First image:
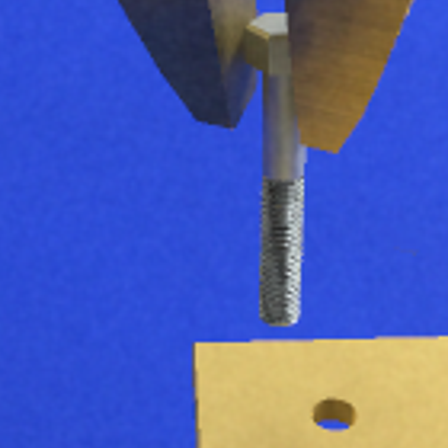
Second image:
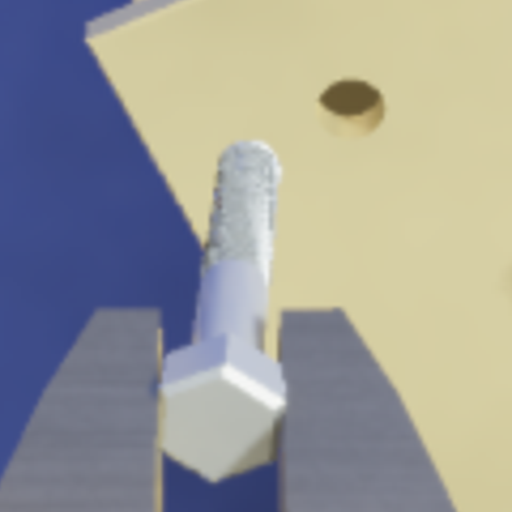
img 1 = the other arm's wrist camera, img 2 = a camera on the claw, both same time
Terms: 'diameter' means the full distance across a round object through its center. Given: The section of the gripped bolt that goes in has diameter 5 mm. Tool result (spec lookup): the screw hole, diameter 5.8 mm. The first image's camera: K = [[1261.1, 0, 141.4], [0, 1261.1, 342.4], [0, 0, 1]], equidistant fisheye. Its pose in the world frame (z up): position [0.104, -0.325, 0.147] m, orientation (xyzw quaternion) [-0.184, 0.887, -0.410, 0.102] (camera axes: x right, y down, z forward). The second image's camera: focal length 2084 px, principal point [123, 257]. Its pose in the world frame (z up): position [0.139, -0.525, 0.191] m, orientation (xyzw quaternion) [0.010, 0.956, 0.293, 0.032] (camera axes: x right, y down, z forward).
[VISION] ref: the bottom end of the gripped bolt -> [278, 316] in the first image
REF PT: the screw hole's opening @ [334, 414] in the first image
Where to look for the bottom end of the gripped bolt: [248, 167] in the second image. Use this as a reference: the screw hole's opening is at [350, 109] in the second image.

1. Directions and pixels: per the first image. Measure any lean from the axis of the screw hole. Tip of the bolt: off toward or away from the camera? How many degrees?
Toward, 6°
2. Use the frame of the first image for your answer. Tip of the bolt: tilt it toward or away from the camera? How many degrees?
Away, 6°
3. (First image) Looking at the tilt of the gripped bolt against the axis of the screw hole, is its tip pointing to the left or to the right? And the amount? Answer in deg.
right, 1°
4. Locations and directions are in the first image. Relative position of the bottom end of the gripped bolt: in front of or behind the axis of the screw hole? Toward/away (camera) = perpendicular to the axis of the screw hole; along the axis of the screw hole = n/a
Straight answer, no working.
behind
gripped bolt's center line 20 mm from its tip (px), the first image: [283, 167]
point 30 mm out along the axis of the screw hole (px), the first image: [352, 214]
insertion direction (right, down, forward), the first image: [0.03, 0.77, 0.64]
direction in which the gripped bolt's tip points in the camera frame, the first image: [0.03, 0.83, 0.56]
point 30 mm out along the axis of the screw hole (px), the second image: [365, 319]
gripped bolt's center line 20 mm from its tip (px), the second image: [234, 292]
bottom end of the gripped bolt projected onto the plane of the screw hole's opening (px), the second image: [249, 92]
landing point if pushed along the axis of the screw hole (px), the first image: [275, 389]
